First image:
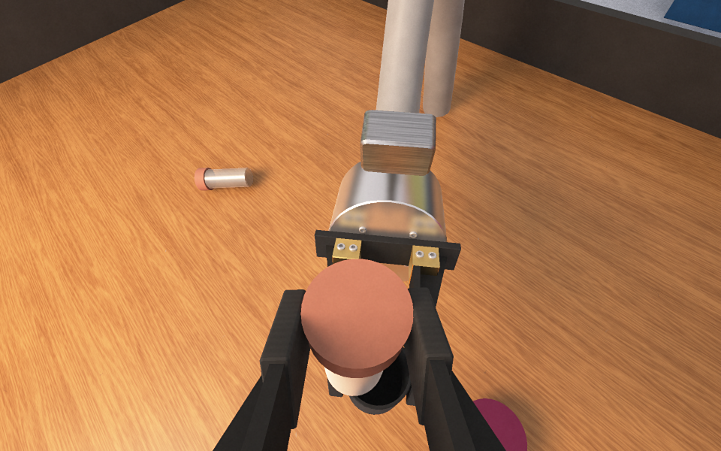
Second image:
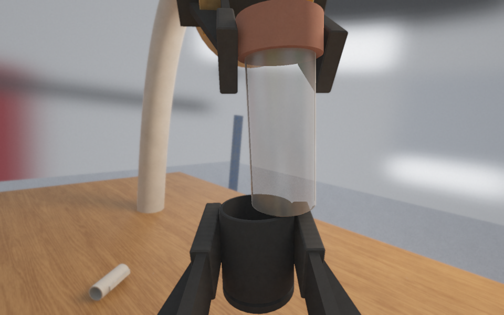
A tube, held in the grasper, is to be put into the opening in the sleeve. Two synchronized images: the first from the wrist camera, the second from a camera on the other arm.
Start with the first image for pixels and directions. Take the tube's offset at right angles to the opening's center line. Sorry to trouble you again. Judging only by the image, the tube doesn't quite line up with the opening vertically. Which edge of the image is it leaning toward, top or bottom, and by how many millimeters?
Top, 2 mm
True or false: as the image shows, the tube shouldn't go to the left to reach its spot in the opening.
True
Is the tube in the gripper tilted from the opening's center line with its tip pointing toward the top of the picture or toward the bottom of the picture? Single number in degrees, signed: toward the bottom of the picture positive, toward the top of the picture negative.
1.7
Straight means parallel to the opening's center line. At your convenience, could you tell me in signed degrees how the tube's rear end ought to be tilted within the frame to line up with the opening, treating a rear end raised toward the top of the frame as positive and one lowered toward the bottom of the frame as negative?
-1.7°
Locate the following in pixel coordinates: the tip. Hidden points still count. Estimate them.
[354, 363]
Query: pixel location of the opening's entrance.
[378, 369]
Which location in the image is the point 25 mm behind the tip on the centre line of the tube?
[354, 350]
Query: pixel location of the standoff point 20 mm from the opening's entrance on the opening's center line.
[380, 361]
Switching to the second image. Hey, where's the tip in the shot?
[283, 204]
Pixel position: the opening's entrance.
[256, 205]
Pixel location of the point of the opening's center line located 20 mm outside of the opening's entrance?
[255, 160]
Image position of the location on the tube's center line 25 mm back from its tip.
[281, 147]
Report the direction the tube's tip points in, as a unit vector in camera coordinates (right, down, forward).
[0.04, 0.98, 0.17]
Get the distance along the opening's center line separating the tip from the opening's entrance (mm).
1
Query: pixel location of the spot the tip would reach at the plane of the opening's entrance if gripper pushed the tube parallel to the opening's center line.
[283, 206]
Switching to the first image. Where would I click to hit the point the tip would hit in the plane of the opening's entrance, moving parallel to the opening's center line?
[354, 364]
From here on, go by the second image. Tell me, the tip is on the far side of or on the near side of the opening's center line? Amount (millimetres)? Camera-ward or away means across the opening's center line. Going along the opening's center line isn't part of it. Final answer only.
1 mm to the near side
